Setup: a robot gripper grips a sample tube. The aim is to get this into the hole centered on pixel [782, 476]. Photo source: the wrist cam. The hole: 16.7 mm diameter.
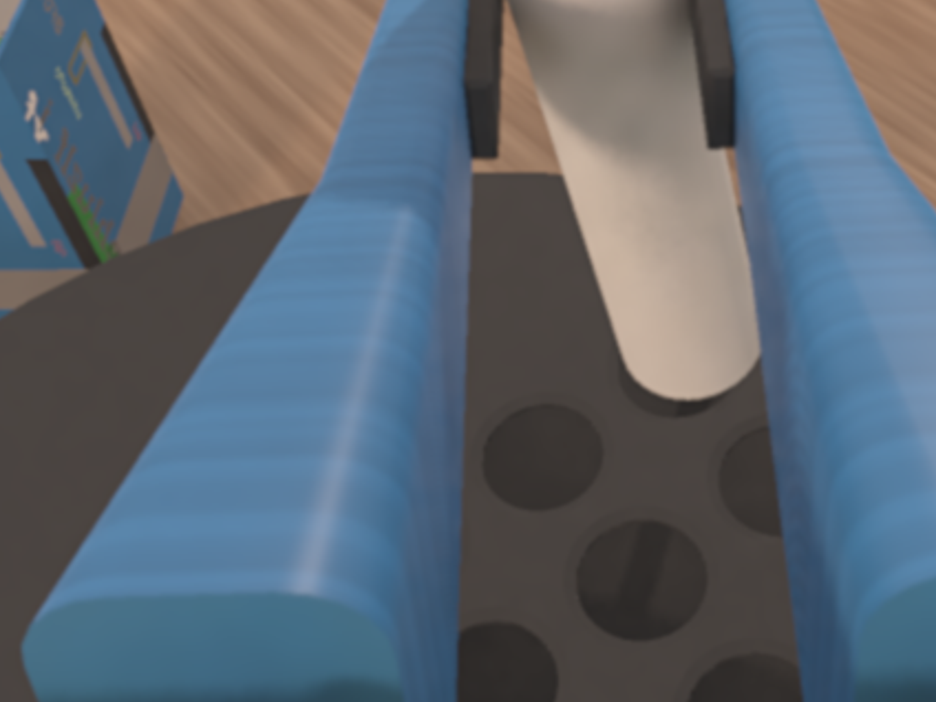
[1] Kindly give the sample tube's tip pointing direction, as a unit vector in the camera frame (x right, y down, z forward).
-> [0.23, 0.68, 0.70]
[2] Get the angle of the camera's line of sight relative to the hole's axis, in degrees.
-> 32
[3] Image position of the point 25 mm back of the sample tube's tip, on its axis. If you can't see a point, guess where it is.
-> (655, 201)
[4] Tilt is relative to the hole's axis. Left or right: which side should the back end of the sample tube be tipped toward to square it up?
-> Right
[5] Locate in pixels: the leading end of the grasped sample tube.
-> (693, 342)
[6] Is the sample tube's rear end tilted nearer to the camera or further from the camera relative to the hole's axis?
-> Nearer
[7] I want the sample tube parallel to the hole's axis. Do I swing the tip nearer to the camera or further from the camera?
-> Nearer
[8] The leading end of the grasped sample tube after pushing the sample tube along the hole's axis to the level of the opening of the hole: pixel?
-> (721, 535)
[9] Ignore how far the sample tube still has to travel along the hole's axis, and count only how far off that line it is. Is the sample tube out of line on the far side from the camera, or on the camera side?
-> On the camera side, 7.8 mm.
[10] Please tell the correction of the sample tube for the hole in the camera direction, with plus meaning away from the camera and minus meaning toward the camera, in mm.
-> +7.8 mm
